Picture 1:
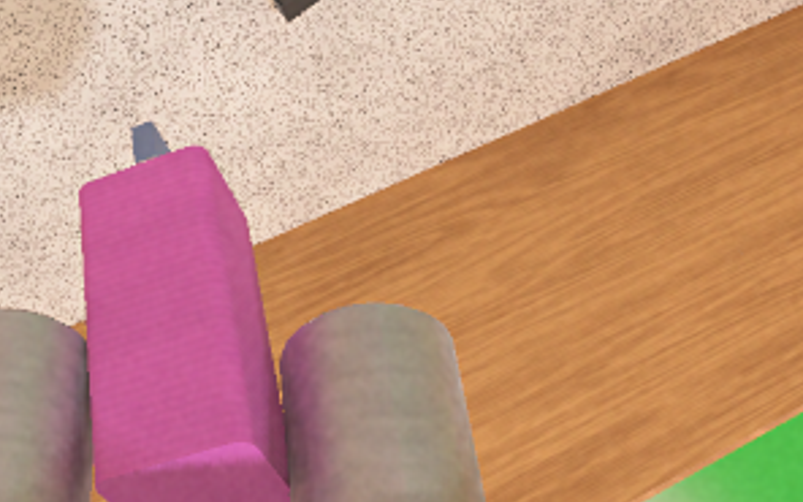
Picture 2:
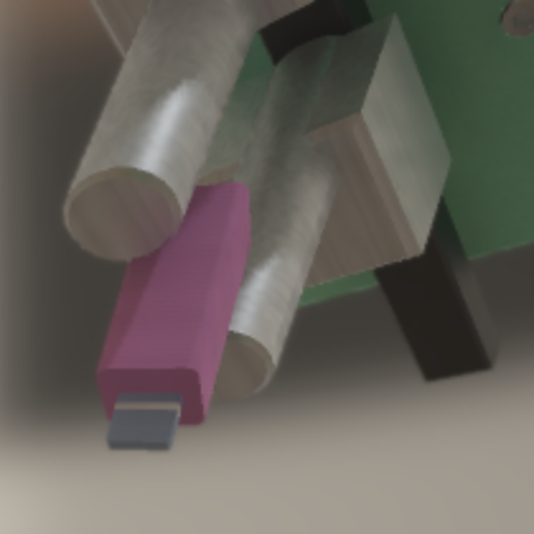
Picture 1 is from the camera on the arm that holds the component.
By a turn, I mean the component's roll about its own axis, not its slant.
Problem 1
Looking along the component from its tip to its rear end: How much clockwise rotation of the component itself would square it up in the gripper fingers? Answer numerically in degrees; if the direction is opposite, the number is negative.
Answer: -22
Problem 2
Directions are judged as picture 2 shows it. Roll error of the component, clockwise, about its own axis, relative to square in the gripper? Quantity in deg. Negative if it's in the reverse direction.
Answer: 22
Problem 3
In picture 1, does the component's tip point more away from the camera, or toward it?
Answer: away
